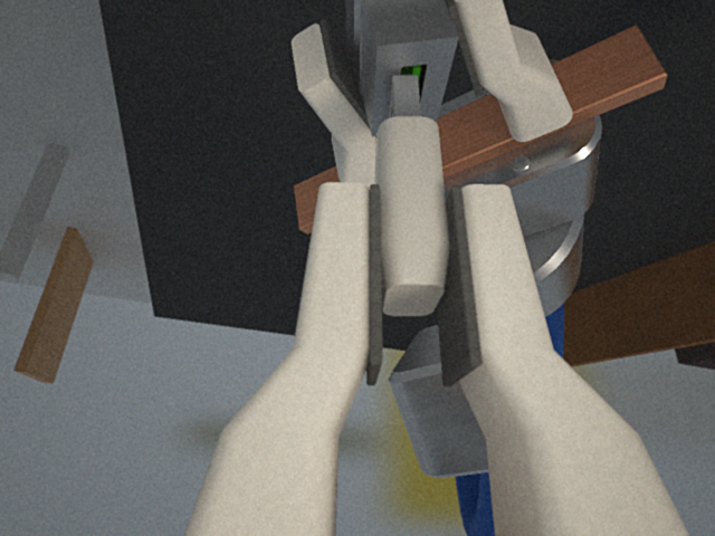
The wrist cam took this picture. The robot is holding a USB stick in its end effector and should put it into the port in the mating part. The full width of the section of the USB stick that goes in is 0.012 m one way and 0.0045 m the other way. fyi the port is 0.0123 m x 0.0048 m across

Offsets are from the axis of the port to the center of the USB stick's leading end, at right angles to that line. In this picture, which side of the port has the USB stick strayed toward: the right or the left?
It has strayed toward the left.

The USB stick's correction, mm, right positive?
1.9 mm

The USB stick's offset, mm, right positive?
-1.9 mm

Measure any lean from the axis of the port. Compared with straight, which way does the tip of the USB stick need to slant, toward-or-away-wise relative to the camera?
Toward the camera

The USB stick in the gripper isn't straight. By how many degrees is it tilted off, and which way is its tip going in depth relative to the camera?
4°, tip away from the camera

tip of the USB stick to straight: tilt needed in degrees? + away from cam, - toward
-4°

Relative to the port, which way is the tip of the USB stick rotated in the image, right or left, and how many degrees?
Right, 9 degrees

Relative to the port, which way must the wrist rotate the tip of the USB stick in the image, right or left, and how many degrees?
Left, 9 degrees
